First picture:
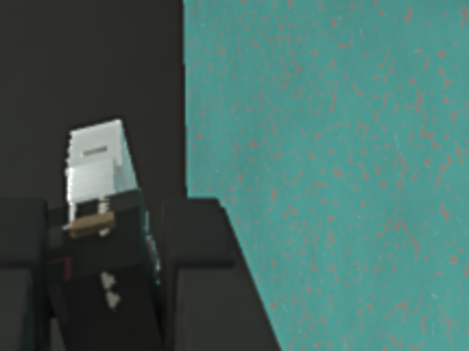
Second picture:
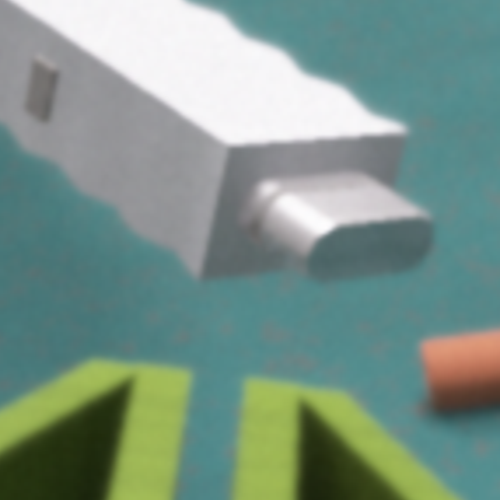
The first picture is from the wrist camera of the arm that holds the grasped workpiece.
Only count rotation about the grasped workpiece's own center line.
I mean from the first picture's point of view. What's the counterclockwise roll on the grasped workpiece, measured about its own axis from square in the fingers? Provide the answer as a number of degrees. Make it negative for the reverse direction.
15
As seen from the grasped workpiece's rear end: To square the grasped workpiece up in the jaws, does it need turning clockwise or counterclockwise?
clockwise
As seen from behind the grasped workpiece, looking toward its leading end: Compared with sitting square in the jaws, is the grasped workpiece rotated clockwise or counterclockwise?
counterclockwise
